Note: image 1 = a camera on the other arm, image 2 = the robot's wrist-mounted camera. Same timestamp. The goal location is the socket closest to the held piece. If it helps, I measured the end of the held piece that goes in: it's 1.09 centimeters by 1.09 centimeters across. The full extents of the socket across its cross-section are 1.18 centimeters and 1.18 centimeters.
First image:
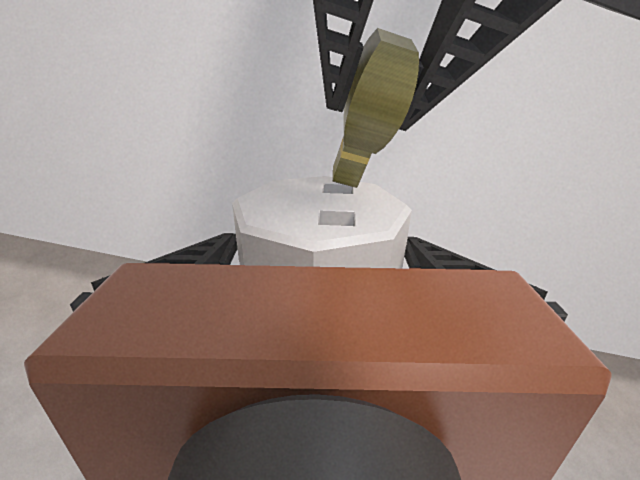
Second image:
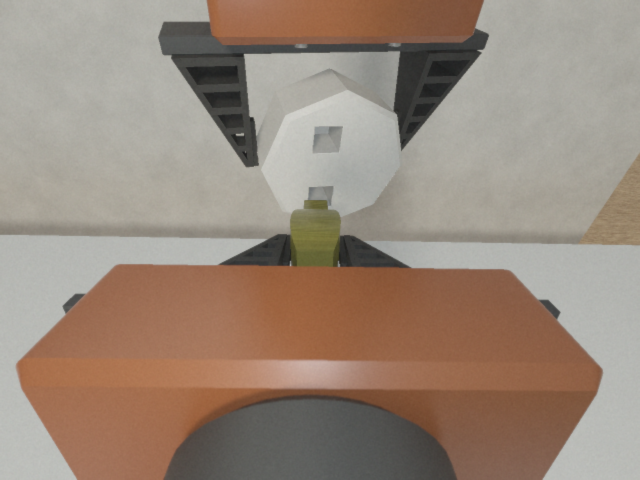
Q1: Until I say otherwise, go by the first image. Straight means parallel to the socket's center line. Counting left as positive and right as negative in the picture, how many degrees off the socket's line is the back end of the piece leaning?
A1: -15.2°

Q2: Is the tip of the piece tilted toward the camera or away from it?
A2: away

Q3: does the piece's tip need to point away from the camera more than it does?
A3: no

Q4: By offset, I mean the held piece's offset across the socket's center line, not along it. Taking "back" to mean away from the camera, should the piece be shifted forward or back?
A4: forward

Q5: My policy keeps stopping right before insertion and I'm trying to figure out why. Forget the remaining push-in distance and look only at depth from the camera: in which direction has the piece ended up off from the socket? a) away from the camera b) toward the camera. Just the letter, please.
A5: a

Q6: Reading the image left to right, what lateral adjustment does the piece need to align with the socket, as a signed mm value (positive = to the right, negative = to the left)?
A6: -2.5 mm

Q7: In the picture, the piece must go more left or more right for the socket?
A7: More left

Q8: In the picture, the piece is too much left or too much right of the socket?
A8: Too much right
